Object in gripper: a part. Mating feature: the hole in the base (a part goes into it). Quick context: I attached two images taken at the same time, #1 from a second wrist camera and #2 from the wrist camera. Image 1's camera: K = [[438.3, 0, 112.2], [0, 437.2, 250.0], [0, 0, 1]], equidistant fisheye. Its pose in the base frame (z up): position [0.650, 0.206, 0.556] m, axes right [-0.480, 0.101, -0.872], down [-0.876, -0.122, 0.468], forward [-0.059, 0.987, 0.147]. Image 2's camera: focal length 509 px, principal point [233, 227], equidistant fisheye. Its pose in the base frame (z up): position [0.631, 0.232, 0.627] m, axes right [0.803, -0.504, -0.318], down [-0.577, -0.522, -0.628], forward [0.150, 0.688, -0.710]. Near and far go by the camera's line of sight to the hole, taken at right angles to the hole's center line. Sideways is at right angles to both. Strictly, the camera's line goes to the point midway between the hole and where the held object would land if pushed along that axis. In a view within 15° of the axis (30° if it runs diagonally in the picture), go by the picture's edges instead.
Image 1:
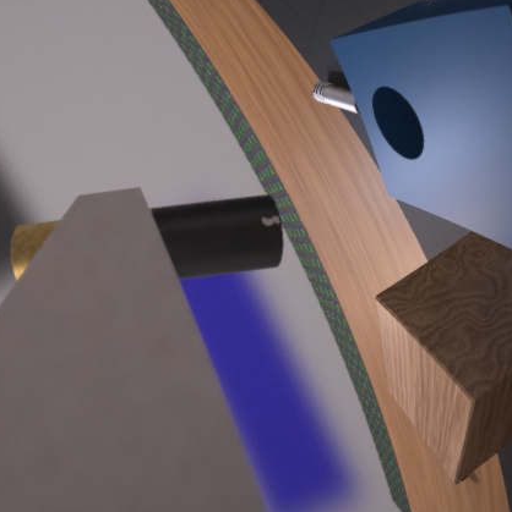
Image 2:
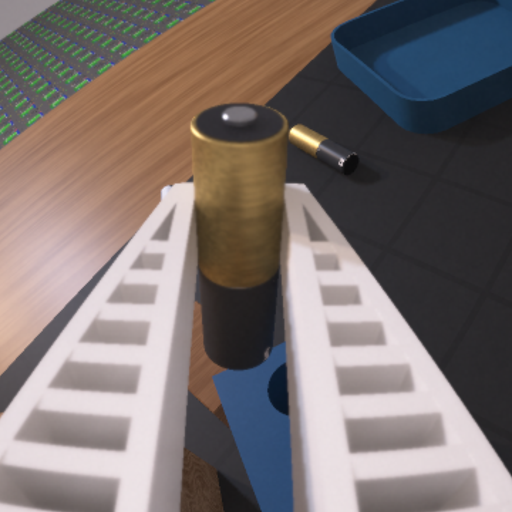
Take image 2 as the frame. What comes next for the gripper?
Tilt the part's rear end 21° to the left, pivoting on its tip. Shift the part 6 mm to the right and 2 mm further from the camera. Then push it straight in.
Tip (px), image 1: [273, 230]
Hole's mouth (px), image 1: [397, 123]
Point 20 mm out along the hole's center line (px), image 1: [326, 162]
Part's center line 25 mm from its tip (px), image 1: [146, 246]
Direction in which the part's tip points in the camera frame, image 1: [0.99, -0.12, -0.11]
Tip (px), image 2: [238, 343]
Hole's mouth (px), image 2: [298, 386]
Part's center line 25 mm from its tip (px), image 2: [239, 252]
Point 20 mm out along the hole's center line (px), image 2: [280, 355]
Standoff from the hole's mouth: 37 mm
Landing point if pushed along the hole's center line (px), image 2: [281, 404]
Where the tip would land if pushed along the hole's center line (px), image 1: [412, 151]

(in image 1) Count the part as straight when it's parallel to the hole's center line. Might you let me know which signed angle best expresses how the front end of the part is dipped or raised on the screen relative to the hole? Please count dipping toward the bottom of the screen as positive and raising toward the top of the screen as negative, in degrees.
+21°
